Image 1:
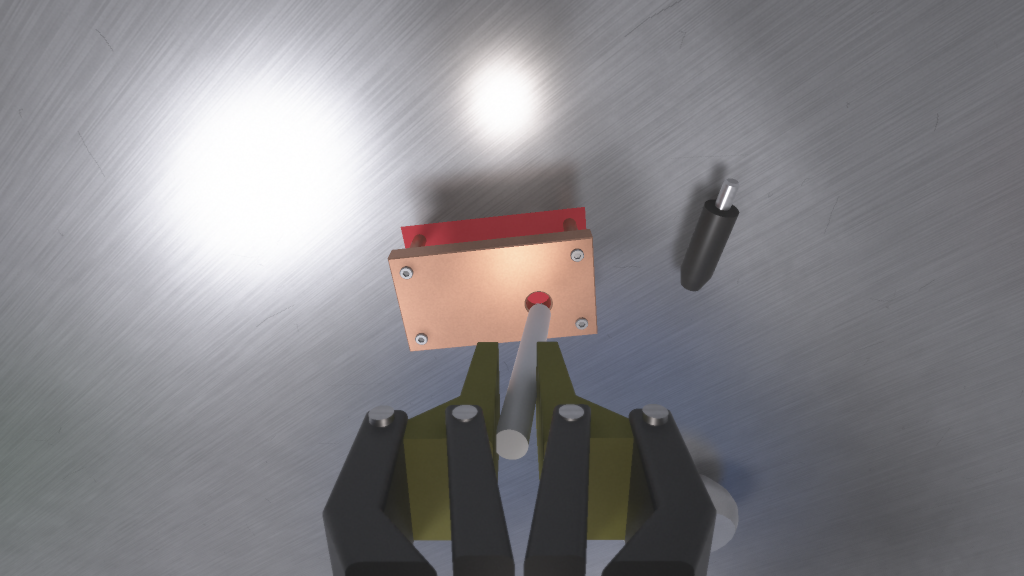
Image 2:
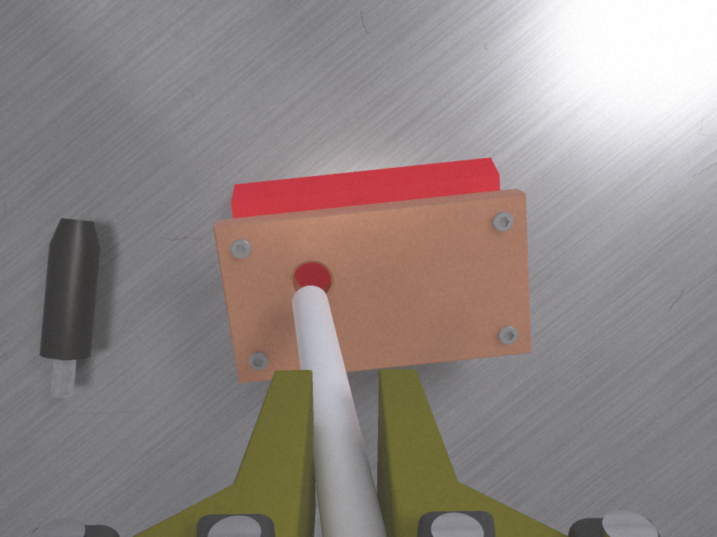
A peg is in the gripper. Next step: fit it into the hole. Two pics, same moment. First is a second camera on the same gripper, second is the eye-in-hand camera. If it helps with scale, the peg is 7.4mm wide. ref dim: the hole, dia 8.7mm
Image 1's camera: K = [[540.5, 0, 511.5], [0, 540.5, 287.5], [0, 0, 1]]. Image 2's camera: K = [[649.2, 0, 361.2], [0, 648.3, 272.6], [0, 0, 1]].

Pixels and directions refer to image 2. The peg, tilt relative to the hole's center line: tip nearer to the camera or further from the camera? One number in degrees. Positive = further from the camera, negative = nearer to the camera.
-5.9
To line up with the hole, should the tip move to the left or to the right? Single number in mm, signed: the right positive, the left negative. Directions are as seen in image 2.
-0.3
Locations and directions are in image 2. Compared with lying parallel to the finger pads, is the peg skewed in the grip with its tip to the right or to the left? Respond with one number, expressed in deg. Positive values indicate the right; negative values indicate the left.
-7.3
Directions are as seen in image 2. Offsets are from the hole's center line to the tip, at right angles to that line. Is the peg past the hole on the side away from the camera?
Yes
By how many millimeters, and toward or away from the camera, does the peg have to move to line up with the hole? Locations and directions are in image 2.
1.4 mm toward the camera.
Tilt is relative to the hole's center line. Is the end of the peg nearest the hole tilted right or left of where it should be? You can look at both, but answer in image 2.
left
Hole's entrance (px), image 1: x=538, y=303
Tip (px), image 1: x=539, y=314
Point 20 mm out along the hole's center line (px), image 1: x=541, y=334
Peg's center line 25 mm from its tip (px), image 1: x=532, y=348
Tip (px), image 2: x=310, y=301
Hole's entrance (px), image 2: x=311, y=282
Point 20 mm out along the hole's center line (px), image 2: x=306, y=310
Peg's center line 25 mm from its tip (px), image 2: x=321, y=362
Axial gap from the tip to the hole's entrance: 9.9 mm
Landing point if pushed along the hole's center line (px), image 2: x=312, y=288
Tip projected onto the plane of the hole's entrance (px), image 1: x=538, y=300
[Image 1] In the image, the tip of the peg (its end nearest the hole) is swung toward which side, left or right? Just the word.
right
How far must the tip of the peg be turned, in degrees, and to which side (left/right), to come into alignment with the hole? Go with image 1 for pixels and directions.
6.7 degrees, left
